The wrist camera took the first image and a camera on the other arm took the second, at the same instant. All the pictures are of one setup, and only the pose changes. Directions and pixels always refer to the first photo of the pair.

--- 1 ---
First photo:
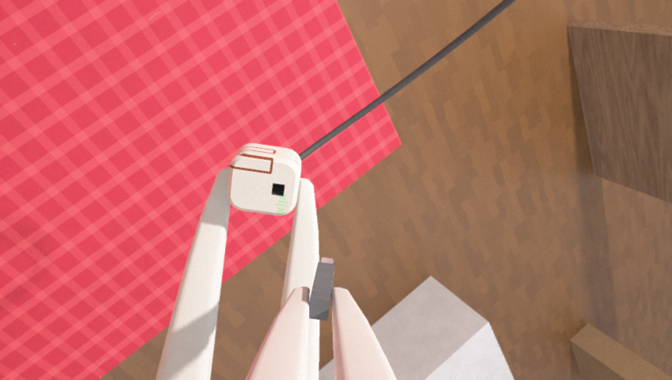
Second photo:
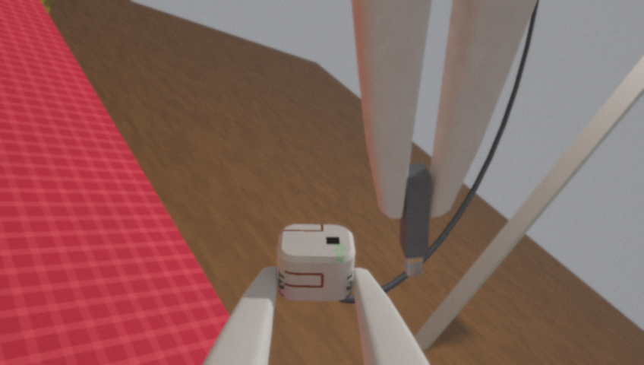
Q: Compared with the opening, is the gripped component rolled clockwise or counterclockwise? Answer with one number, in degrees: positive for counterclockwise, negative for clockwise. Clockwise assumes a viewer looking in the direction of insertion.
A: 3

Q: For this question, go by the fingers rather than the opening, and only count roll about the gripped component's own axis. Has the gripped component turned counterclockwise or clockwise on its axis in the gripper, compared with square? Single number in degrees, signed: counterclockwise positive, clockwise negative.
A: -4

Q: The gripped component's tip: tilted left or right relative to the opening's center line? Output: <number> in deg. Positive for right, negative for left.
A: 6

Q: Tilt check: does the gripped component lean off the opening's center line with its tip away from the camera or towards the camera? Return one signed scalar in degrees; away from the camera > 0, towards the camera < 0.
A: 0

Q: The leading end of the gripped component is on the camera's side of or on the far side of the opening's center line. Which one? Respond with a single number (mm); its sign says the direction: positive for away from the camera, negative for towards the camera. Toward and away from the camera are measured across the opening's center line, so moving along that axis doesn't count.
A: 24.4
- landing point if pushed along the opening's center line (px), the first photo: (326, 256)

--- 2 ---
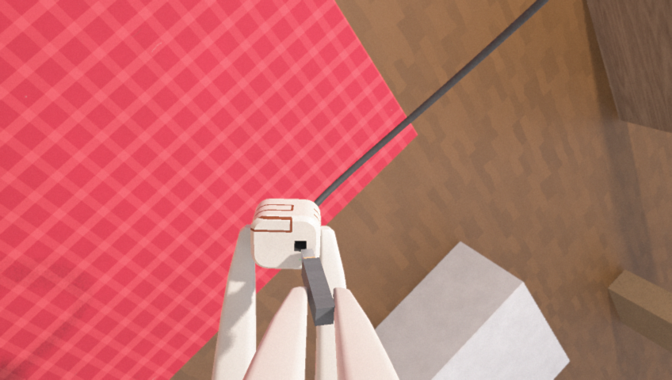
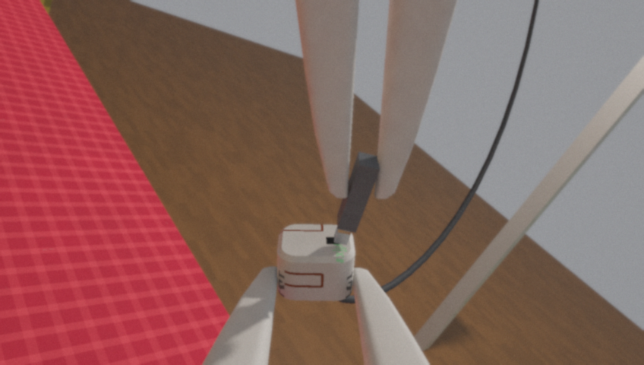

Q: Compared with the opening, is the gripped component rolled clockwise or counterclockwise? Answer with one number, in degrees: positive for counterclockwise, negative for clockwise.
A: -2

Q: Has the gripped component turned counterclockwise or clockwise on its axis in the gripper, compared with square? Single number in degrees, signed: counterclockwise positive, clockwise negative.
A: -3

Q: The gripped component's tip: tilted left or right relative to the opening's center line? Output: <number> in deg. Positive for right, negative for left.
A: -12

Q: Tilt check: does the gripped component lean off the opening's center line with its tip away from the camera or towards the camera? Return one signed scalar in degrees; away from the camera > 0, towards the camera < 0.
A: -9

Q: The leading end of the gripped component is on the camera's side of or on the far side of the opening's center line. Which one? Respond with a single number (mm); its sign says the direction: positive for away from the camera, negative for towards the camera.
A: 1.9
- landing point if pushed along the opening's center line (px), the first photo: (306, 251)

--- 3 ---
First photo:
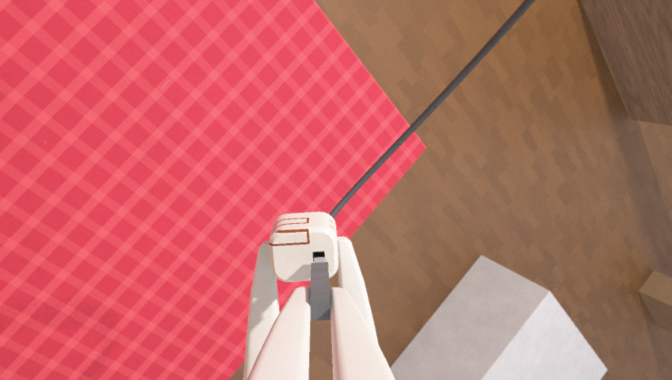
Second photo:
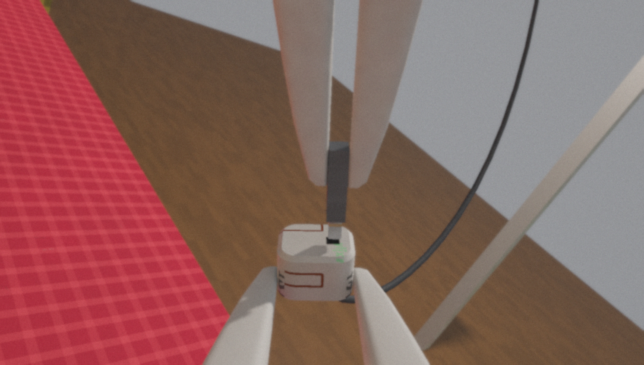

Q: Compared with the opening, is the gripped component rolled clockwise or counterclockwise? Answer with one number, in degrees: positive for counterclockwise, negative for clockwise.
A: -1

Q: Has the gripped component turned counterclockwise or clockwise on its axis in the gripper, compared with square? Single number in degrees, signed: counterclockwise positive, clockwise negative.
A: 4

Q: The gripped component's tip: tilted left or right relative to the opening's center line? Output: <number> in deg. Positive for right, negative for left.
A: 0

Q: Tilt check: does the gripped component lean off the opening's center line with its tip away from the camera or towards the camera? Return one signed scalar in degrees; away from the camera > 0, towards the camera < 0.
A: 0

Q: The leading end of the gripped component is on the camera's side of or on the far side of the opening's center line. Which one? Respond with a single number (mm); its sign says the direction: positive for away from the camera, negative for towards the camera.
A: 0.9
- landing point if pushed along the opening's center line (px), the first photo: (319, 259)

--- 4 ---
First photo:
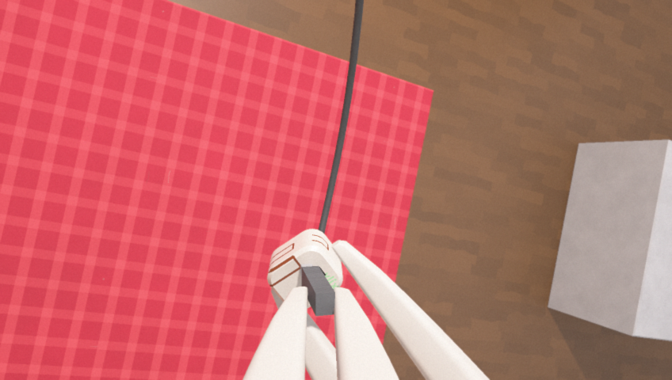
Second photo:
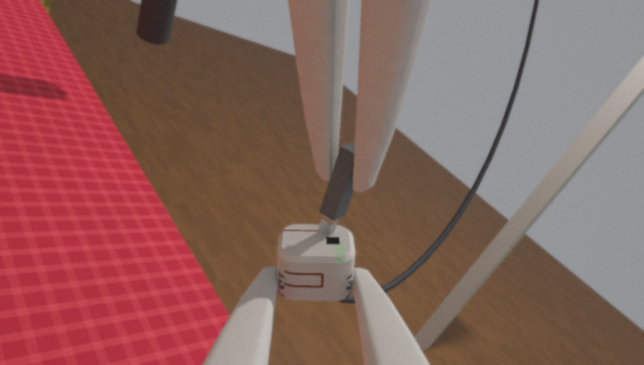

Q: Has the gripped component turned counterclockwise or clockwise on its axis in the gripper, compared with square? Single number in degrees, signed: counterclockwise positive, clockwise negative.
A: 1

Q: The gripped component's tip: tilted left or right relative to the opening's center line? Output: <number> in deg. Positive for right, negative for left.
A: -12

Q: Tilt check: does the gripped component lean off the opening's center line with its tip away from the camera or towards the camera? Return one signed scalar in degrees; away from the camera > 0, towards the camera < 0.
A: 8

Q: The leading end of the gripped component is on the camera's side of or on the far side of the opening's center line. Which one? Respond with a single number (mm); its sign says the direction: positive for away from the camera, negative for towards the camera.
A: -2.2
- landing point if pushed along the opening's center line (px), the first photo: (306, 268)
